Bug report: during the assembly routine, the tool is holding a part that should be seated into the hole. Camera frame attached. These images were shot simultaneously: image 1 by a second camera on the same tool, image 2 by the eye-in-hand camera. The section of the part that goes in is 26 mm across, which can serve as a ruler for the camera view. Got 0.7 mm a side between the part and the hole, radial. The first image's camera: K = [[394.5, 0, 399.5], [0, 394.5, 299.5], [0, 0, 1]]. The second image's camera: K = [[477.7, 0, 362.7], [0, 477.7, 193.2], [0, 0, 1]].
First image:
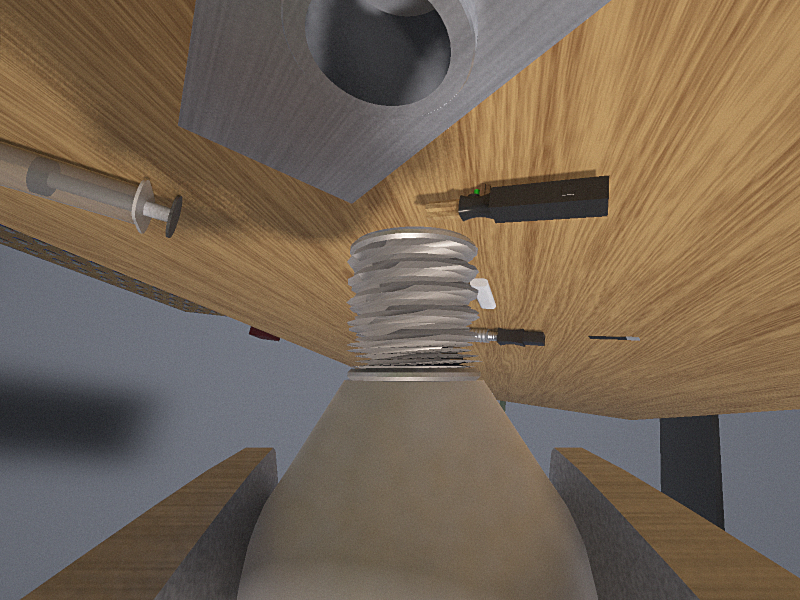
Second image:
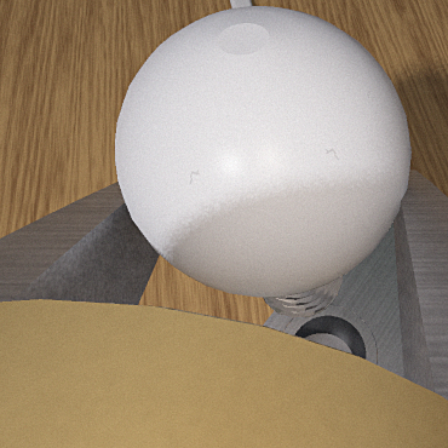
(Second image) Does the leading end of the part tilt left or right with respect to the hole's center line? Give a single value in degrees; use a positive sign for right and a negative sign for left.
9
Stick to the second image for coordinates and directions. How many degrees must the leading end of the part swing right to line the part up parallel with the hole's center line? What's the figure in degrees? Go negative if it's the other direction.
-9
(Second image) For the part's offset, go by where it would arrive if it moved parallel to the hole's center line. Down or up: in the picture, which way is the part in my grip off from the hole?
up
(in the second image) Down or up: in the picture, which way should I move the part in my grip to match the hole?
down
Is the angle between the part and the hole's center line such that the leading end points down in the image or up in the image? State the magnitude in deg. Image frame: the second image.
down, 5°
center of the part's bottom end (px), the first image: [412, 247]
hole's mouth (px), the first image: [378, 50]
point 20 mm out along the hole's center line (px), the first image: [357, 141]
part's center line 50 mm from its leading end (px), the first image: [414, 517]
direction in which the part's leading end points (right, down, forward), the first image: [0.00, -0.98, 0.18]
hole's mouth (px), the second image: [328, 353]
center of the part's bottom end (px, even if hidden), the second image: [301, 280]
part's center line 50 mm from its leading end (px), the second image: [278, 183]
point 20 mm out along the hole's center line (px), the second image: [334, 340]
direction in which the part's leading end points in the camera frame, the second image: [0.00, 0.58, 0.81]
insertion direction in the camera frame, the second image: [-0.16, 0.50, 0.85]
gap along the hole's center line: 31.7 mm
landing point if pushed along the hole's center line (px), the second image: [297, 310]
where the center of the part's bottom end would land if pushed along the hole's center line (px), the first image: [434, 117]
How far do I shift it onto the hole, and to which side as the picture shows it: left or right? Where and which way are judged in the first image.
13.7 mm to the left
